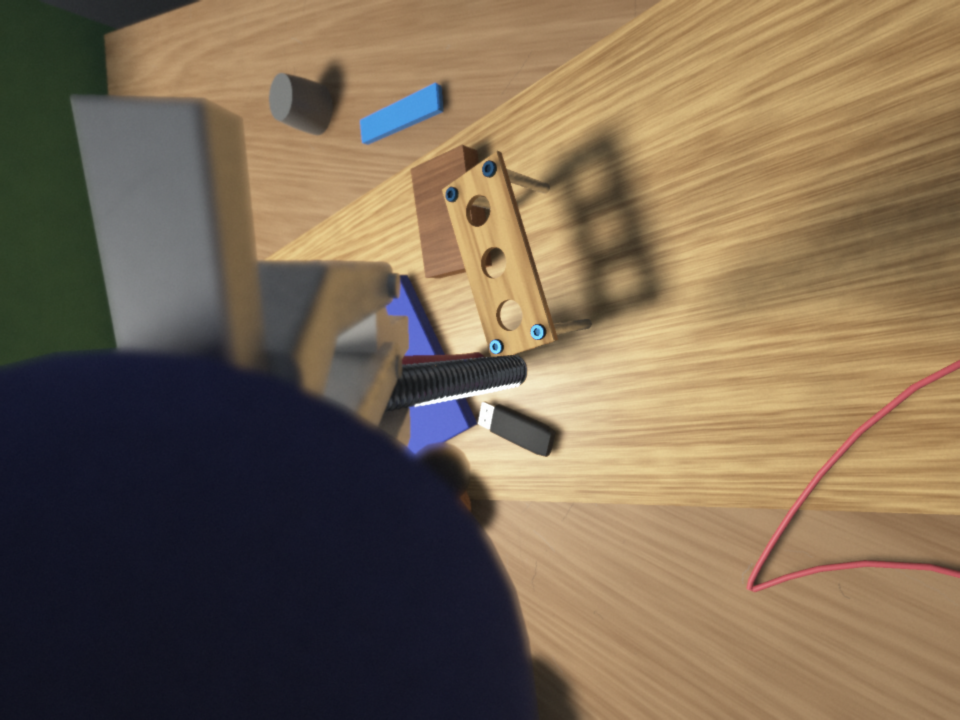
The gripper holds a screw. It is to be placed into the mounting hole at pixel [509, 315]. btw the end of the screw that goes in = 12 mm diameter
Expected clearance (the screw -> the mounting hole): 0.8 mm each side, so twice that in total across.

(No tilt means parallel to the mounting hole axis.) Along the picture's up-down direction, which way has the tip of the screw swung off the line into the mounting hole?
Downward

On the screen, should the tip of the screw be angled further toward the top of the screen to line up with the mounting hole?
Yes

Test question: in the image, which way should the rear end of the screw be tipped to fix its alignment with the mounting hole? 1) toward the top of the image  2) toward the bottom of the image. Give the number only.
2

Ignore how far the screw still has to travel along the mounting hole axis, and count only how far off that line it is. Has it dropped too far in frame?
Yes

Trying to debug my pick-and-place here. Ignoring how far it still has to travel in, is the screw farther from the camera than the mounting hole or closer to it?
Closer
